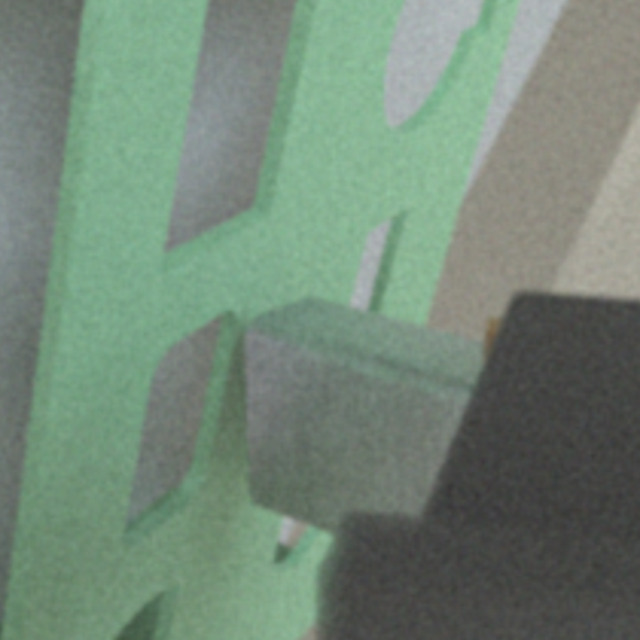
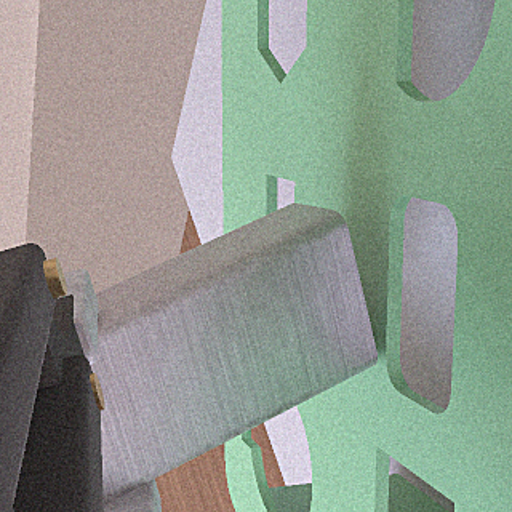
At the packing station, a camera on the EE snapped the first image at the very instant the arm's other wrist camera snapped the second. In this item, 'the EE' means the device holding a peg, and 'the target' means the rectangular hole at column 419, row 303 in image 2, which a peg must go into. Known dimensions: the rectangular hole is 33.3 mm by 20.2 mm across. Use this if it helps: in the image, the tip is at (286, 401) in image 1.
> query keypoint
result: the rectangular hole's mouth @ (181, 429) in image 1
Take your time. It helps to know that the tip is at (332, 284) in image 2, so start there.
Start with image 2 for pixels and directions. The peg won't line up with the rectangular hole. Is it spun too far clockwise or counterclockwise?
It's spun 2° too far clockwise.
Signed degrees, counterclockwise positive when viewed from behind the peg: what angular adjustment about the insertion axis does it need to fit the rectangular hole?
+2
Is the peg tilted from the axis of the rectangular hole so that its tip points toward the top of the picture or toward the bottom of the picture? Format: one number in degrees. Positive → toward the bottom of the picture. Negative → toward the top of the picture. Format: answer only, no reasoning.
-19
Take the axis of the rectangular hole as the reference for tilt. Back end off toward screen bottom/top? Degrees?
Toward screen bottom, 19°
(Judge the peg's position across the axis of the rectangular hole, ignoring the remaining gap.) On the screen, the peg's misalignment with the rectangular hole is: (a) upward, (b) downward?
(a) upward
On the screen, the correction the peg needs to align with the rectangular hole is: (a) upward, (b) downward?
(b) downward
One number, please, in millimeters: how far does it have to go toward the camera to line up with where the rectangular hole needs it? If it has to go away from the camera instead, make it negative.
+16 mm
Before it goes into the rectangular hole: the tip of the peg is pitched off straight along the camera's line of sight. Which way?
Away from the lens
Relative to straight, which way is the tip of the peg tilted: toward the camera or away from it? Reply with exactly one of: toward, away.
away
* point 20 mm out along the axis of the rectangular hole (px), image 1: (308, 493)
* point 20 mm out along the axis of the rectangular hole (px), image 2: (299, 314)
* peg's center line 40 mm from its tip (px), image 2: (136, 378)
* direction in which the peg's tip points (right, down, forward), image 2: [0.89, -0.40, 0.24]
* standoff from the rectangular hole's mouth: 7 mm
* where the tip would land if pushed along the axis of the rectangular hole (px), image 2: (368, 281)
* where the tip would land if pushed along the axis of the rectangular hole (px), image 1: (247, 382)
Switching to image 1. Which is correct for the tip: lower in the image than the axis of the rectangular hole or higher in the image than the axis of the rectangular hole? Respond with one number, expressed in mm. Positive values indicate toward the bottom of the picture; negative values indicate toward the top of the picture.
-10
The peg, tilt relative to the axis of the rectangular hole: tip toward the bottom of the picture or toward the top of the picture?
down
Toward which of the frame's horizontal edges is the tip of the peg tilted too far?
Toward the bottom edge
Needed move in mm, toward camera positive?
14 mm
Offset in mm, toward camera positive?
-14 mm
